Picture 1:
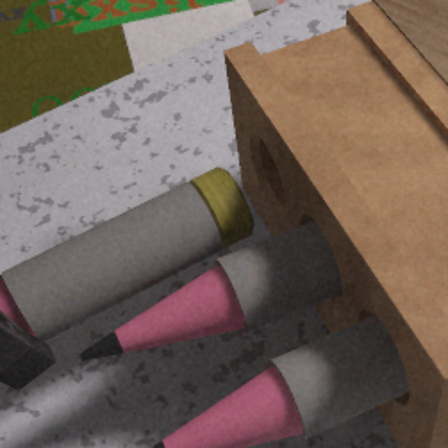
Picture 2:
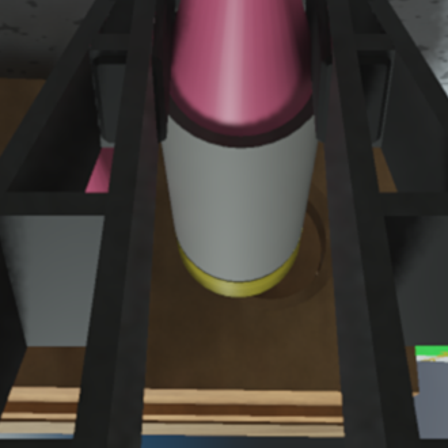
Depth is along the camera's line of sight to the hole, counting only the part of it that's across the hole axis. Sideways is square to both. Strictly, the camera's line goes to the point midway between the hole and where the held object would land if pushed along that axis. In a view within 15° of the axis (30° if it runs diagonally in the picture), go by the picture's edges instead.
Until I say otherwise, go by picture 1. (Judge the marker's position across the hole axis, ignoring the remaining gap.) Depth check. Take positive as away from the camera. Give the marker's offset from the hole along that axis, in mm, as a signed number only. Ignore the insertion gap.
-6
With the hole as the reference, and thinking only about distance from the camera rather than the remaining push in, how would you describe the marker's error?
Closer to the camera than the target
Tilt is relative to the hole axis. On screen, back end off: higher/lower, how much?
Lower, 6°
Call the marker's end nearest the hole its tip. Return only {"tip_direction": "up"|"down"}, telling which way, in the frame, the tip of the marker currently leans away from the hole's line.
{"tip_direction": "up"}
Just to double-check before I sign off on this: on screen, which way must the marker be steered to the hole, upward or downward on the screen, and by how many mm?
Upward, 3 mm
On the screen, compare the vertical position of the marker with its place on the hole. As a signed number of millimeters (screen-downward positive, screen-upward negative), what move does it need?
-3 mm
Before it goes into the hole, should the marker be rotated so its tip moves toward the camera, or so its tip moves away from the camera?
It should be rotated so its tip moves toward the camera.
